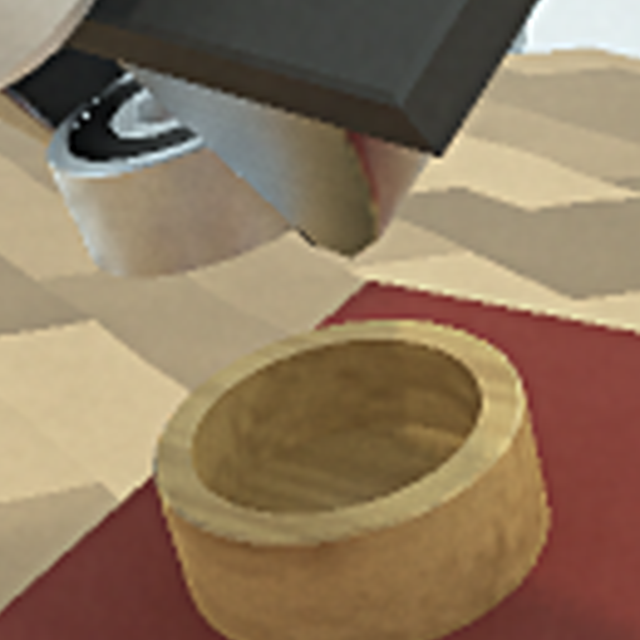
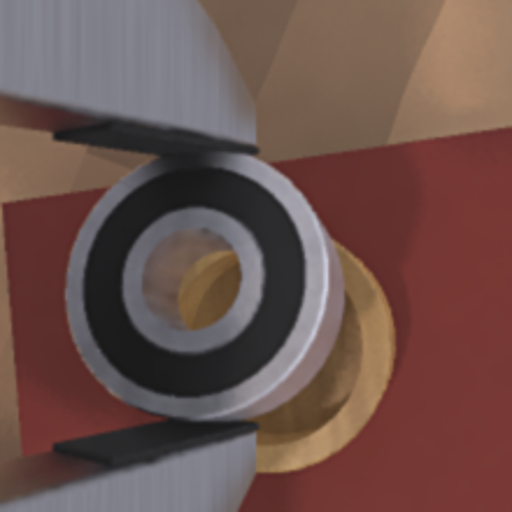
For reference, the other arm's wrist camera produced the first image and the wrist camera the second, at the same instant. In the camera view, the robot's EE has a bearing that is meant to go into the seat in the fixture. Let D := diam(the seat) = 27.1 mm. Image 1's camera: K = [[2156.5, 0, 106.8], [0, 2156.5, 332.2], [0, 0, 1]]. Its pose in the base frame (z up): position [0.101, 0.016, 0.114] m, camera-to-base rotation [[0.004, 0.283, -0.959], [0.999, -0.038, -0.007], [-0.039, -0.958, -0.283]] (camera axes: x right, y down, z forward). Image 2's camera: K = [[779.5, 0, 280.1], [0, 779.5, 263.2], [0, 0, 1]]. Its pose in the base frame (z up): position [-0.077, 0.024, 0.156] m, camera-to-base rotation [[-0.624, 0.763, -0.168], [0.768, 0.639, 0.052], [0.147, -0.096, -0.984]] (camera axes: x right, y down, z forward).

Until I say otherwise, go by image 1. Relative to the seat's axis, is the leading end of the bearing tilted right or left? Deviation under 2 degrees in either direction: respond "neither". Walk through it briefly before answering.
Leading end at (229, 196)
10 mm back along its center line: (187, 97)
If it were straight, that would be at (202, 96)
The difference has a component of 14.6 px left
At about 11.63 px/mm, that's 14.6 / 11.63 = 1.3 mm
Its rear end leans asin(1.3 / 10) = 7° that way, so its leading end points right
Final answer: right
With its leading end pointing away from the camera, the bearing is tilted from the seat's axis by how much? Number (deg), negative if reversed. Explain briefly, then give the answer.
If it were straight, the bearing would be seen about 63° from end-on
It's seen about 69° from end-on
Its rear end leans 69 - 63 = 6° away from the camera, so its leading end points towards the camera
Final answer: -6
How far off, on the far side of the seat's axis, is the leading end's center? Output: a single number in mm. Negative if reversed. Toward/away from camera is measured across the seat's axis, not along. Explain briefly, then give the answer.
Image 1: leading end at (229, 196), seat at (334, 422)
Image 2: leading end at (222, 296), seat at (263, 345)
Let g be the gap along the axis, d the offset away from image 1's camera, and s the offset to the right in image 1
s ≈ -3.7 mm
In image 1 it looks 21.6 mm out along the axis: 0.83 g + 0.55 d + 0.01 s = 21.6
In image 2 it looks 3.3 mm out along the axis: 0.21 g - 0.75 d - 0.63 s = 3.3
Solving: g = 22.7 mm, d = 5.1 mm
Final answer: 5.1
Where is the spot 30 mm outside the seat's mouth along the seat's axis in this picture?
(257, 134)
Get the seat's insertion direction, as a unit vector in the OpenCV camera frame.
[0.27, 0.83, 0.49]
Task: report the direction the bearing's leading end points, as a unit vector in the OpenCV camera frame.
[0.39, 0.83, 0.39]
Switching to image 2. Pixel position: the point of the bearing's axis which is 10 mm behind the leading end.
(191, 279)
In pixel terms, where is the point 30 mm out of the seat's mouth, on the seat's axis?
(200, 358)
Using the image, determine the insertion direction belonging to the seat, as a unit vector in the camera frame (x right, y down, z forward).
[0.19, 0.06, 0.98]
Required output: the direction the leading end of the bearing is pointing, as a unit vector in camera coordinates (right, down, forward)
[0.23, 0.21, 0.95]
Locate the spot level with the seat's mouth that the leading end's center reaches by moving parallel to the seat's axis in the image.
(265, 299)
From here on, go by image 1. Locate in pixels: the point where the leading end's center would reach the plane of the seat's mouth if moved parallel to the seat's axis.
(287, 403)
